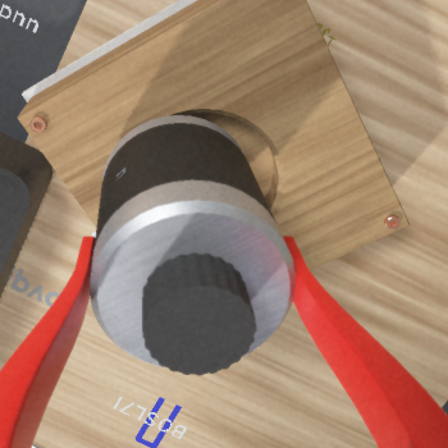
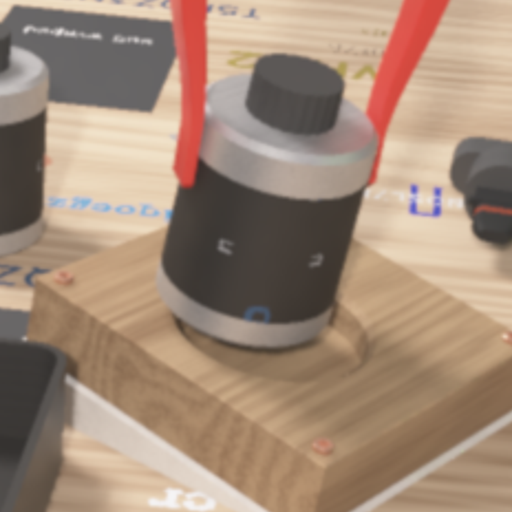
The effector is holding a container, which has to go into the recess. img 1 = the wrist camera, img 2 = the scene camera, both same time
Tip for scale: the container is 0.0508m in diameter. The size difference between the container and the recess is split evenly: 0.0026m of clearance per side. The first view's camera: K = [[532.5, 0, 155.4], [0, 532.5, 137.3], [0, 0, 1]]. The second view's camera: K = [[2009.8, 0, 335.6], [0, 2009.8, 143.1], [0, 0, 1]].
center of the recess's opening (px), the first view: (201, 187)
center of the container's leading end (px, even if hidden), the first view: (176, 181)
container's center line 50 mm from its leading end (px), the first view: (189, 268)
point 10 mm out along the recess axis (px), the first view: (203, 201)
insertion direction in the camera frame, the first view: [0.00, -0.38, 0.93]
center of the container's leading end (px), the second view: (241, 301)
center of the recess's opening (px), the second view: (274, 321)
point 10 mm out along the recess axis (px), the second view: (281, 292)
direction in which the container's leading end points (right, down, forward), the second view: [-0.24, 0.87, 0.43]
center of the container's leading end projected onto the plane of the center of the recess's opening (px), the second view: (239, 313)
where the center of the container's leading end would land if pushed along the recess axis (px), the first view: (175, 176)
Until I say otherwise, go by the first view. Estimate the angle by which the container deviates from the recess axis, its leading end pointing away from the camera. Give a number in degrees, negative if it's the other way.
0
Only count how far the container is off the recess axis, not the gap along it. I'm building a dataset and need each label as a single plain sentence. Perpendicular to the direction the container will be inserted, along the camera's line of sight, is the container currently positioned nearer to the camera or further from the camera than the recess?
It is positioned nearer to the camera.
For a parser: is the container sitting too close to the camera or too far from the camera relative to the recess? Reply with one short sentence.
It is too close to the camera.
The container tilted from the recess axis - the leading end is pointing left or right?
left
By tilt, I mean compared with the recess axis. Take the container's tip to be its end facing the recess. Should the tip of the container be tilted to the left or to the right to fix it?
The tip should be tilted to the right.
